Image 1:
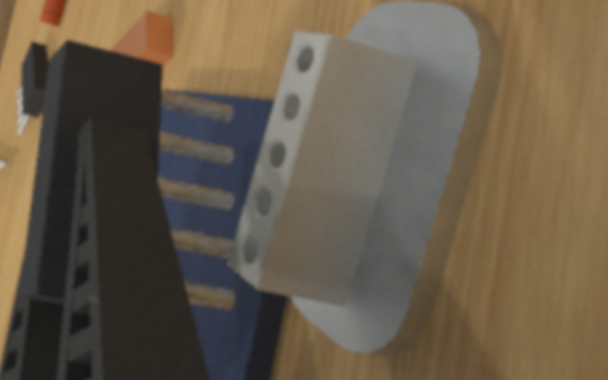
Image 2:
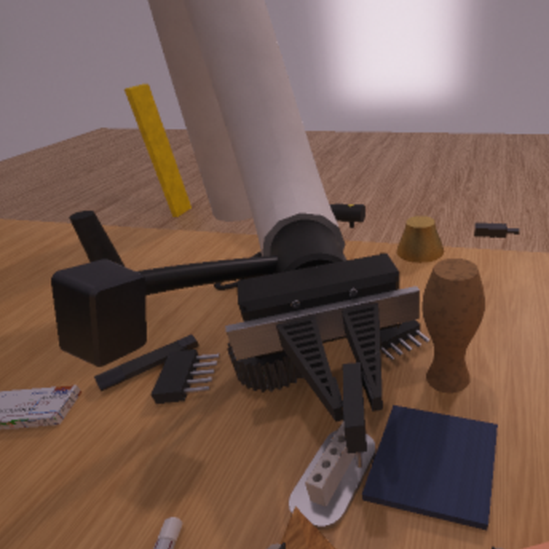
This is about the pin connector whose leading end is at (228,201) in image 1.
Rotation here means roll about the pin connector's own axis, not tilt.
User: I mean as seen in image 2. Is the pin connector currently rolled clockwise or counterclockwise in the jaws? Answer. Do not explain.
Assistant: clockwise
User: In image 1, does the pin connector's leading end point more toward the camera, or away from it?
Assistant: away
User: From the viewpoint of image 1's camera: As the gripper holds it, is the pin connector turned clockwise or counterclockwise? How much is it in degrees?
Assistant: 12 degrees clockwise
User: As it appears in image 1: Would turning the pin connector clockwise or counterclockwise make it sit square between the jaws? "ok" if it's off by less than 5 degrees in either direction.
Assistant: counterclockwise
